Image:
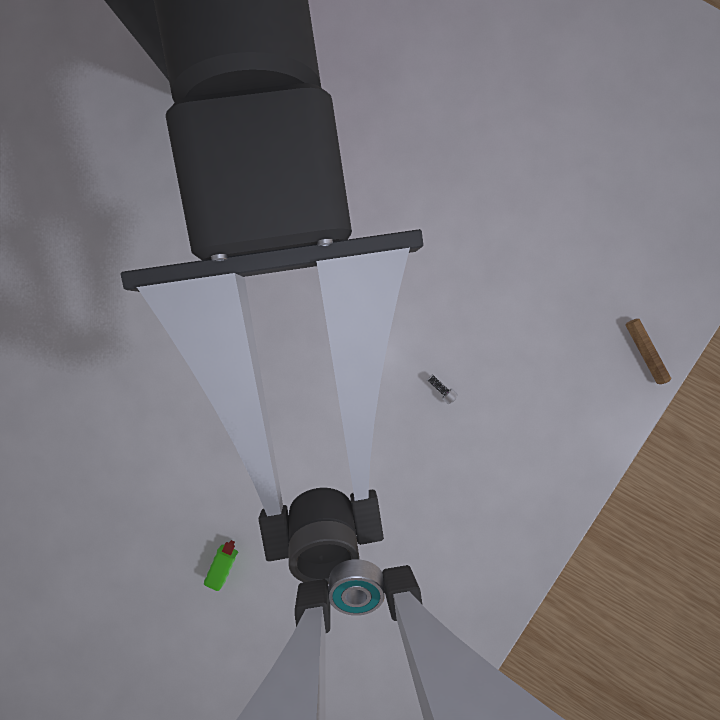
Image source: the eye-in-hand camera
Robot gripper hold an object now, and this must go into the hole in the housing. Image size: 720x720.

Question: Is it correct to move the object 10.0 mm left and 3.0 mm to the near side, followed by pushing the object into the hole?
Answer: No. Swing the object's rear end 7.0 deg right and 5.8 deg to the far side, pivoting on its leading end. Then make that move, and slide it straight in.
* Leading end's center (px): [356, 579]
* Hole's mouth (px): [324, 563]
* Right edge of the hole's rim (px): [351, 560]
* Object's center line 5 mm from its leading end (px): [356, 592]
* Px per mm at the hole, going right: 3.0
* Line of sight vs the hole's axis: 54.2 deg
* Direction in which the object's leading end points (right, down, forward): [-0.01, -0.42, 0.91]
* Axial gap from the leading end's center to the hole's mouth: 5.1 mm
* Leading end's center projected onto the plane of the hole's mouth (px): [354, 565]
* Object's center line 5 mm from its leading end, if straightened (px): [358, 593]
